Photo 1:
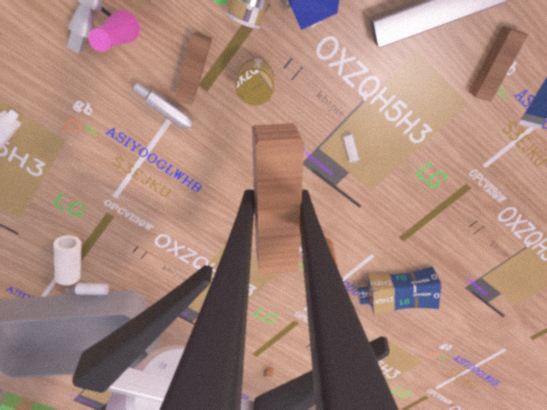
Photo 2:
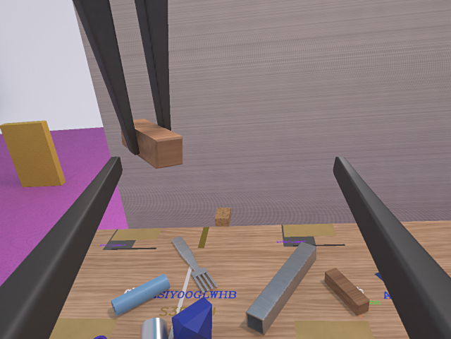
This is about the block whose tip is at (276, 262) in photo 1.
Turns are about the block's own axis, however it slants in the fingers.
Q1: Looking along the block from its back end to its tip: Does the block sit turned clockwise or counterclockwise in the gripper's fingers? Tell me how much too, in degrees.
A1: counterclockwise, 7.8 deg
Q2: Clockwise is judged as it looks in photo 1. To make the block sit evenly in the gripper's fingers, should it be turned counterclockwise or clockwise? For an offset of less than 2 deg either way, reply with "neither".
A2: clockwise
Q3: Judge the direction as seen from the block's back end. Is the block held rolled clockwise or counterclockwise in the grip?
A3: counterclockwise
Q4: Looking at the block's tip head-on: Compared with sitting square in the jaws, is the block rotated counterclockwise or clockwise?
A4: clockwise
